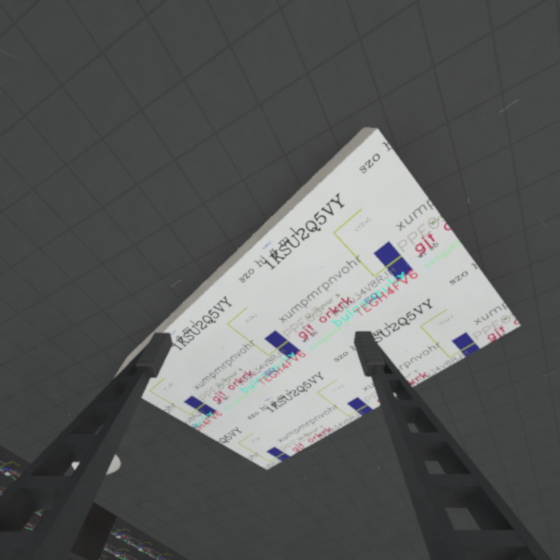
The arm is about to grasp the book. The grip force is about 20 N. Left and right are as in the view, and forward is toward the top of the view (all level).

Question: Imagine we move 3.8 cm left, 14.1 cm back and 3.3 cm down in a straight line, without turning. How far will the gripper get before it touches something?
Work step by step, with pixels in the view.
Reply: Path of the gripper's tip: (262, 337) to (219, 457)
Height above the table: 6.8 cm to 3.5 cm
Nothing is in the way.
Answer: All the way
